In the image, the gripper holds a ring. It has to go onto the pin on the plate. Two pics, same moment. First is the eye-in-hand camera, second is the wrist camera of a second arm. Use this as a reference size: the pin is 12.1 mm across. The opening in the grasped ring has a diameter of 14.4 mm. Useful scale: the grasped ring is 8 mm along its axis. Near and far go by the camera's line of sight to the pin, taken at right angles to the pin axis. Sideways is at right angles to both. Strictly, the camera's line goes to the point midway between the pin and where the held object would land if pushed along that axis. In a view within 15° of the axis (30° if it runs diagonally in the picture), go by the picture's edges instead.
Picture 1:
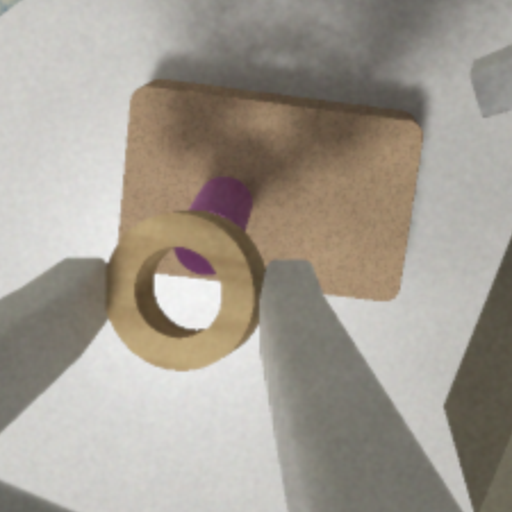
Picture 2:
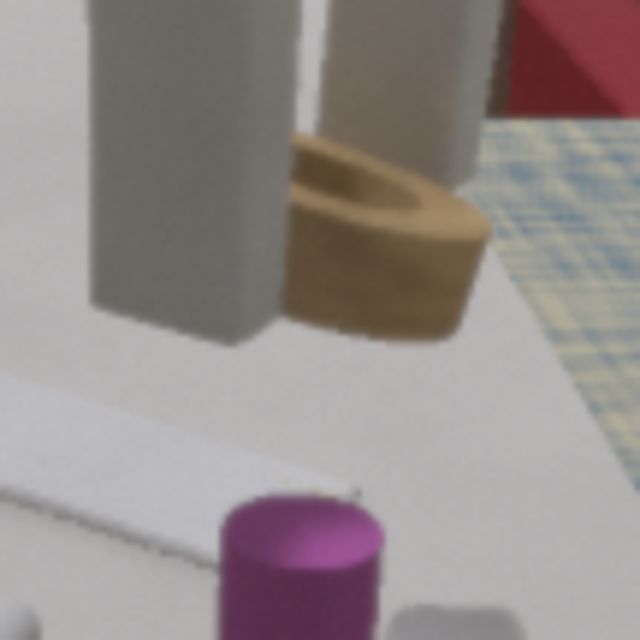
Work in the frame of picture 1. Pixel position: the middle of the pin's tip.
(206, 243)
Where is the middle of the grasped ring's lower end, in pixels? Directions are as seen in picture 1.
(195, 285)
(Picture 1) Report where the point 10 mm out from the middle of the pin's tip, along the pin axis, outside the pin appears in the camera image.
(199, 258)
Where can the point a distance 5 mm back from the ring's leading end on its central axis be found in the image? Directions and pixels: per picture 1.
(184, 289)
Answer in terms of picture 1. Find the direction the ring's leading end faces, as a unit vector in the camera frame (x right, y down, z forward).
[0.22, -0.06, 0.97]
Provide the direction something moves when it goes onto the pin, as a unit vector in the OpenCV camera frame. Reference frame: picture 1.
[-0.02, -0.21, 0.98]
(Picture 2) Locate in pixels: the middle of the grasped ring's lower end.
(292, 278)
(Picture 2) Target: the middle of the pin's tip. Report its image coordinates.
(303, 529)
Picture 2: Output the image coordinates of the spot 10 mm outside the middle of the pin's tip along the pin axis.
(311, 407)
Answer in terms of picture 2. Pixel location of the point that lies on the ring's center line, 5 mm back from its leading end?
(312, 212)
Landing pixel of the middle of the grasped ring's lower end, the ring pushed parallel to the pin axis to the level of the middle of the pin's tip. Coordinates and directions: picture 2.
(277, 526)
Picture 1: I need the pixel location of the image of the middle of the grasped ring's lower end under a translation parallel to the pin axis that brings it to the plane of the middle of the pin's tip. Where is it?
(209, 253)
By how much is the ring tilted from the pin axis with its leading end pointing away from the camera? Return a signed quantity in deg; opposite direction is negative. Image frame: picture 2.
-9
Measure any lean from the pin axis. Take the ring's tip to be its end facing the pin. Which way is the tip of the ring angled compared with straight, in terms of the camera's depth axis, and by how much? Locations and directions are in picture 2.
Toward the camera, 9°
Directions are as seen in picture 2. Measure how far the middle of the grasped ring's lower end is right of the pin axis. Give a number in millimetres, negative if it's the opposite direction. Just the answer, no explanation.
-1.9
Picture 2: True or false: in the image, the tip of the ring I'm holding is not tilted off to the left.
False
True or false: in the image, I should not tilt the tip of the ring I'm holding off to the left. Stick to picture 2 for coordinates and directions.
True
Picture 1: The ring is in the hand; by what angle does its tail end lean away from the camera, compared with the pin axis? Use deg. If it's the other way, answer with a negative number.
-2
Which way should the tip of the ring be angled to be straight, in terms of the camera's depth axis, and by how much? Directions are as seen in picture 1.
Toward the camera, 2°
